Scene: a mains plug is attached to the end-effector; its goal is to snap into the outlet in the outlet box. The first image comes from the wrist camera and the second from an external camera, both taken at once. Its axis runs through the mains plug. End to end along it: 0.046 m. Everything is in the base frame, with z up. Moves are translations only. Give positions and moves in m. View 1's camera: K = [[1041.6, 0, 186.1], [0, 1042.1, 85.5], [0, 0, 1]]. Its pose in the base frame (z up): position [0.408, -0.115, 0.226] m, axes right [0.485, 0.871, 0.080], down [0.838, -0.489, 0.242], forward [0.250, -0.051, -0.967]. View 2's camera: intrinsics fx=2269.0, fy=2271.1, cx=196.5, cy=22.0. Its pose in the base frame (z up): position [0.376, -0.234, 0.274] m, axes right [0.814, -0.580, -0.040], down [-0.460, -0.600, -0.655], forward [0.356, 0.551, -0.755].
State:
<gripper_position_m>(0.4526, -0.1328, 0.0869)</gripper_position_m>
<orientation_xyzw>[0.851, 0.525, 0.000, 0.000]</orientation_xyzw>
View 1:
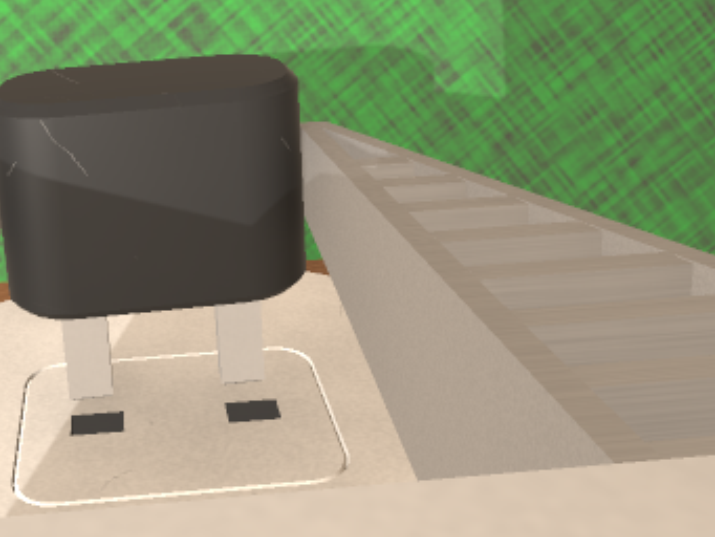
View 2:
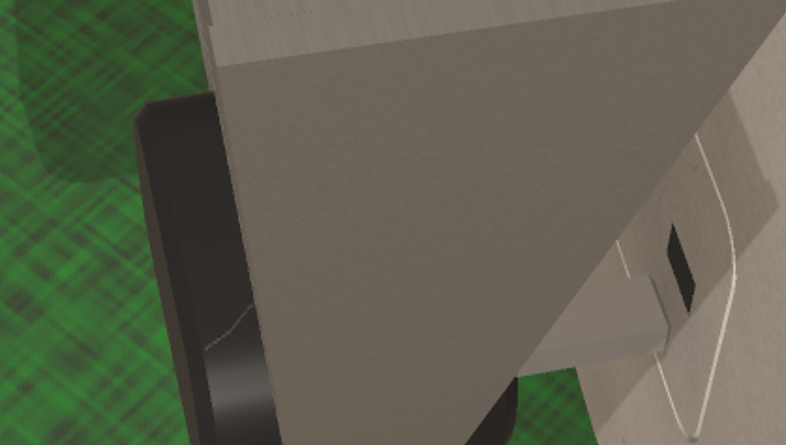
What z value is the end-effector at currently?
0.0869 m
